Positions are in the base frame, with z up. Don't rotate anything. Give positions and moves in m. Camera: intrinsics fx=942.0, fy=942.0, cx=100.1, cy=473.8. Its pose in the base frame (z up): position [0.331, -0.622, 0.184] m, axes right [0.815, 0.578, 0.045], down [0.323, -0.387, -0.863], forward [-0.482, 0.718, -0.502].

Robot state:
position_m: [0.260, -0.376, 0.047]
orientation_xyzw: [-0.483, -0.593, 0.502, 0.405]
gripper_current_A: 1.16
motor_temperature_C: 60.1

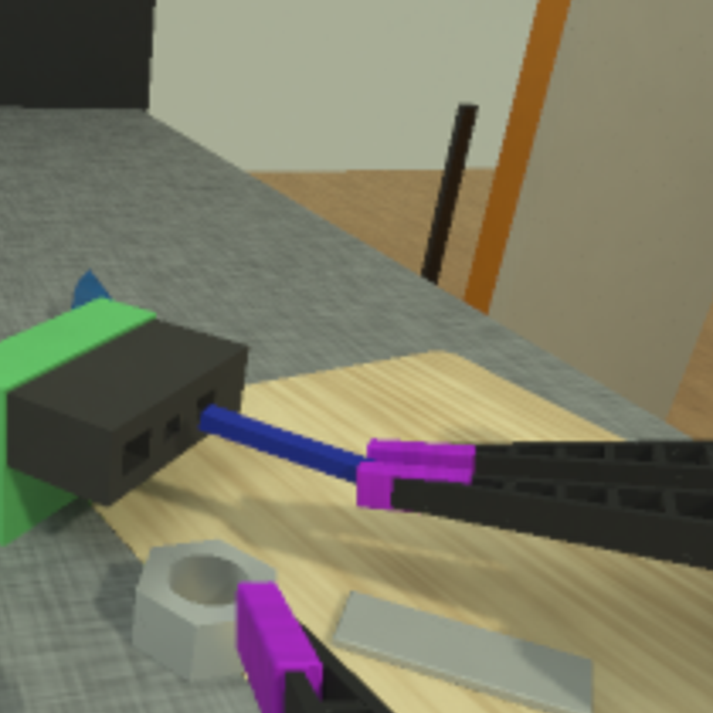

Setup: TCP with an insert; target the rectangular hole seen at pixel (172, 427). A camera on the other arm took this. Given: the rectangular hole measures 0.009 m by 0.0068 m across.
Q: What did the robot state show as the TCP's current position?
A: [0.260, -0.376, 0.047]
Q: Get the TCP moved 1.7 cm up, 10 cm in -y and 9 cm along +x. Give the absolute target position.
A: [0.350, -0.476, 0.064]
